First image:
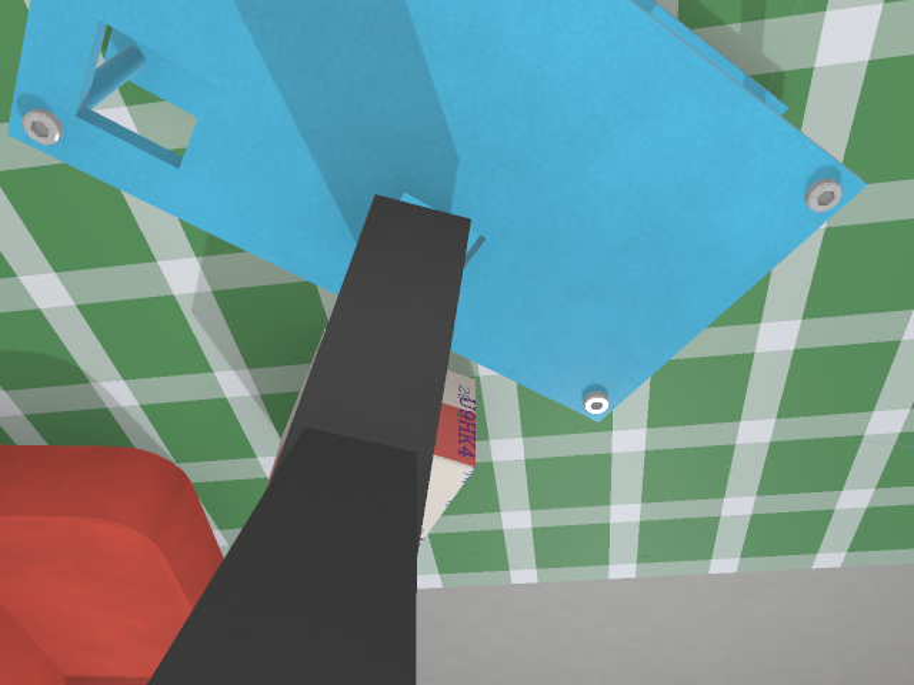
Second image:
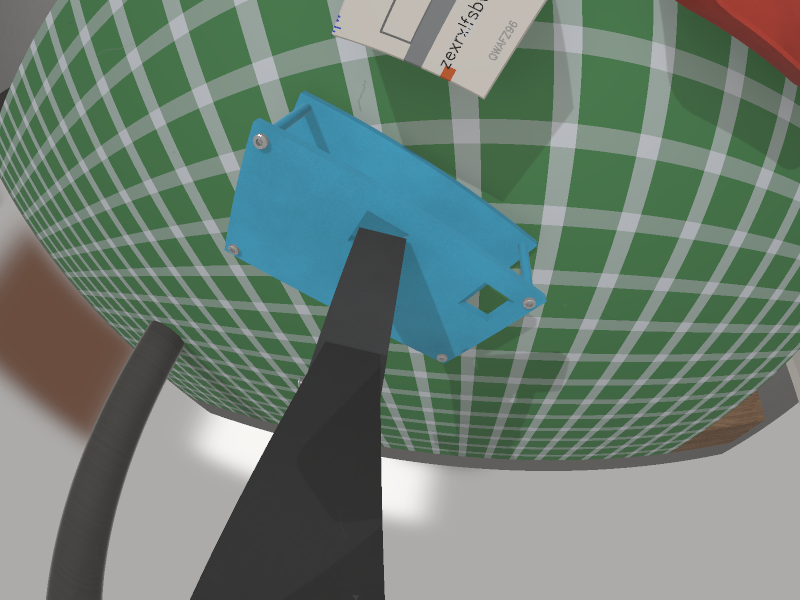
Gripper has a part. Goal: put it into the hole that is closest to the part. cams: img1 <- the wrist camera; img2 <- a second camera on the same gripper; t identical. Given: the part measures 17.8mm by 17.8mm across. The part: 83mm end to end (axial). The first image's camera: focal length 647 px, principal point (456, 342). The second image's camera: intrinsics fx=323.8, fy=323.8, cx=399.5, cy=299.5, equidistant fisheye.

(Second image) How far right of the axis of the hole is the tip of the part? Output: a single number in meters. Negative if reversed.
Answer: +0.0022
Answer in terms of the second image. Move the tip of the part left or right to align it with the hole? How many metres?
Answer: 0.0022 m left
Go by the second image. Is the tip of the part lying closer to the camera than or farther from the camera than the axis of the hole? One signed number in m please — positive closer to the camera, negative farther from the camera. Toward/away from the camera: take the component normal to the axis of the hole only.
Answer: -0.0031
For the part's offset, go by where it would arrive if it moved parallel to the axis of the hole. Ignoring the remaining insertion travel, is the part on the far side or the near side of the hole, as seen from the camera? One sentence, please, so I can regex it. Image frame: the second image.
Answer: It is on the far side.
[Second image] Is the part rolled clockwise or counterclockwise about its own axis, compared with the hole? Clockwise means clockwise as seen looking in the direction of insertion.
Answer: counterclockwise
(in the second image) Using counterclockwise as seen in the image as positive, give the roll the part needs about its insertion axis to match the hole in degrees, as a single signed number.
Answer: -19
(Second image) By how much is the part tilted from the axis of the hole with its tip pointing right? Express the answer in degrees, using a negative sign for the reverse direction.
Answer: -3
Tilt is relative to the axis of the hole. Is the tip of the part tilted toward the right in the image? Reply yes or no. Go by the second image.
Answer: no
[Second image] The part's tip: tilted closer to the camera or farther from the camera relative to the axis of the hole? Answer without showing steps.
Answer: farther
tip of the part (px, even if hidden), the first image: (415, 241)
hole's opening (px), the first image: (422, 250)
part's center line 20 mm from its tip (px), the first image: (397, 311)
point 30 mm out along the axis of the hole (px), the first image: (411, 348)
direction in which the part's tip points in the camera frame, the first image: [0.11, -0.70, 0.71]
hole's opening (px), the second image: (377, 237)
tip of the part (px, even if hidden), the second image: (378, 249)
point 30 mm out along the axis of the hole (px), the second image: (355, 295)
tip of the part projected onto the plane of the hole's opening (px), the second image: (380, 245)
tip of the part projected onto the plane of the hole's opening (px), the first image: (416, 234)
